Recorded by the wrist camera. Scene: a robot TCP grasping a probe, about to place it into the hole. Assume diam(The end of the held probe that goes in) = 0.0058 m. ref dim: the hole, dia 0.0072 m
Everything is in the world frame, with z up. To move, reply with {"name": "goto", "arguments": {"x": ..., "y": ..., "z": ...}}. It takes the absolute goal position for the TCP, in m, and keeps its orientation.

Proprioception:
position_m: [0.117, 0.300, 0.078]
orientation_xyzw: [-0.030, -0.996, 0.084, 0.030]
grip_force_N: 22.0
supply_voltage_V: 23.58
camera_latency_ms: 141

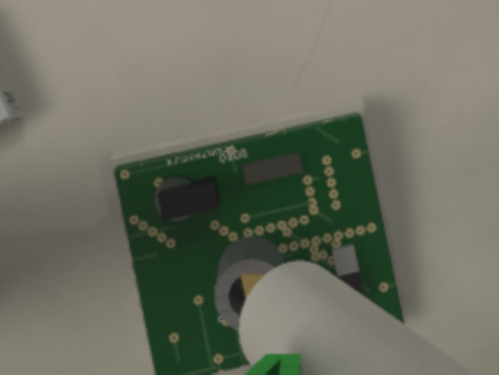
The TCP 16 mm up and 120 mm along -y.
{"name": "goto", "arguments": {"x": 0.117, "y": 0.180, "z": 0.094}}
